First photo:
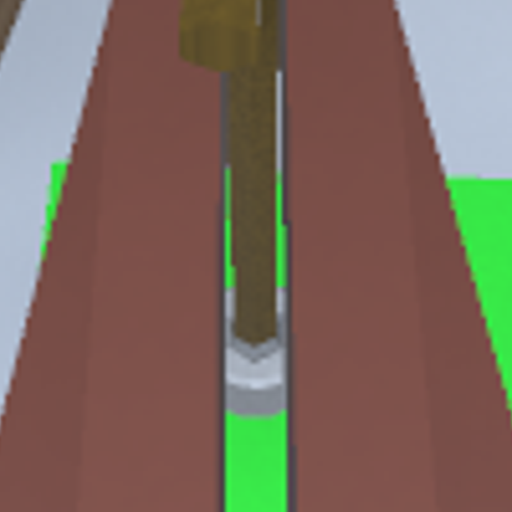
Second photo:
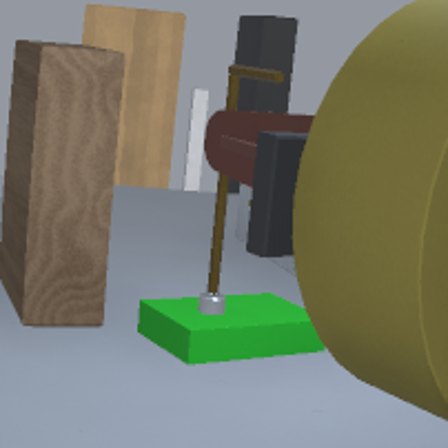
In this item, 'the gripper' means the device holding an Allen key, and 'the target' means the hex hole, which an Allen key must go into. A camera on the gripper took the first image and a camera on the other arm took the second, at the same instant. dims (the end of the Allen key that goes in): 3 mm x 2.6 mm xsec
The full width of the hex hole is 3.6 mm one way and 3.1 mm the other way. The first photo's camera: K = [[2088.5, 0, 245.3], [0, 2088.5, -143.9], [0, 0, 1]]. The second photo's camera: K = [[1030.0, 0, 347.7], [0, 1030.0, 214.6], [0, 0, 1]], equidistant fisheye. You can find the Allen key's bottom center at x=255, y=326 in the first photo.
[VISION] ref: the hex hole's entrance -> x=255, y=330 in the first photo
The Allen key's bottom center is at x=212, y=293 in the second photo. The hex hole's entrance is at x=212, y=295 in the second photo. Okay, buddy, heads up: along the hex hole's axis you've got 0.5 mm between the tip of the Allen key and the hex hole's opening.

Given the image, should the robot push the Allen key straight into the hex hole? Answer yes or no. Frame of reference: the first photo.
Yes. It's lined up and straight, so guide it straight in.
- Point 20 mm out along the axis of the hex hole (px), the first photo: x=254, y=158
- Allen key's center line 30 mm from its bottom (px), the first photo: x=252, y=48
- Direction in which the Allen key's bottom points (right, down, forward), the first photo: [0.01, 0.64, 0.76]
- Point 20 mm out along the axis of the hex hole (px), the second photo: x=219, y=222
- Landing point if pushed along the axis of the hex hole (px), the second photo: x=212, y=295
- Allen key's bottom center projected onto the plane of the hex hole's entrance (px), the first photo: x=255, y=330
